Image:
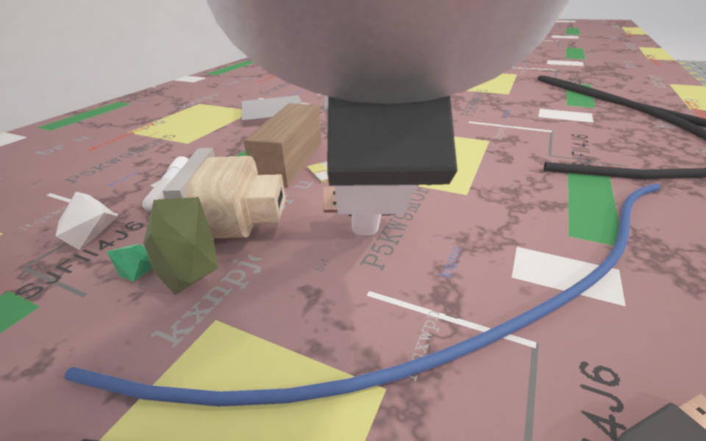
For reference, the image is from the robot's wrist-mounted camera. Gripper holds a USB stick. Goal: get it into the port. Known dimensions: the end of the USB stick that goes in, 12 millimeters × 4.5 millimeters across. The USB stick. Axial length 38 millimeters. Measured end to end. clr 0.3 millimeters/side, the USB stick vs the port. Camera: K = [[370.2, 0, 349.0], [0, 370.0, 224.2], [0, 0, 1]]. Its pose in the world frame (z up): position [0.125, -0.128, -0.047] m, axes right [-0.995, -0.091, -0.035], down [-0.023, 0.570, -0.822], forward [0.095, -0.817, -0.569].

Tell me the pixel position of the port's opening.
(280, 197)
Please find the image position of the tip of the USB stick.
(323, 200)
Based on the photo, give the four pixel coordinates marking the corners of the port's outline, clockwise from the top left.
(281, 187), (282, 196), (278, 209), (277, 200)
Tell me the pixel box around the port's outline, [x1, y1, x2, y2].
[277, 187, 282, 209]
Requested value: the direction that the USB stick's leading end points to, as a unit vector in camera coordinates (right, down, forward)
[-1.00, 0.02, 0.03]
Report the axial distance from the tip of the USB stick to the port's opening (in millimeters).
21.6 mm
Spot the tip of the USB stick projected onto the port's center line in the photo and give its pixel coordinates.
(323, 196)
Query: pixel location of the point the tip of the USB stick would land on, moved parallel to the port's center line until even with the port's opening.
(279, 201)
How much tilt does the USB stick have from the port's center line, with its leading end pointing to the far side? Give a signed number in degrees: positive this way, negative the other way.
0.2
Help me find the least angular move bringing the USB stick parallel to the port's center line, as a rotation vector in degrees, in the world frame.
[0, 0, 0]
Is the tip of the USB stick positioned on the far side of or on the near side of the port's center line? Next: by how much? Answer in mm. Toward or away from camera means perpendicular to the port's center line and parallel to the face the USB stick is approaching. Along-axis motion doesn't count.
Can't tell exactly from this view: somewhere between 9.0 mm to the near side and 1.0 mm to the far side. A closer look or another angle would help.
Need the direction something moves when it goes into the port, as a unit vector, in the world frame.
[1.00, 0.09, 0.00]
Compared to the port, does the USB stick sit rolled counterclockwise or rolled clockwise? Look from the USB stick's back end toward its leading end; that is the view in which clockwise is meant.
Counterclockwise
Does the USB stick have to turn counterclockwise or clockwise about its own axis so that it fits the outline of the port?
Clockwise
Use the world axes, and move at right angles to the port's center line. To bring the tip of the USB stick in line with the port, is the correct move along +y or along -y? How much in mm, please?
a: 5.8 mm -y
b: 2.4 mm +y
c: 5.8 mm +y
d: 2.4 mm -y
d
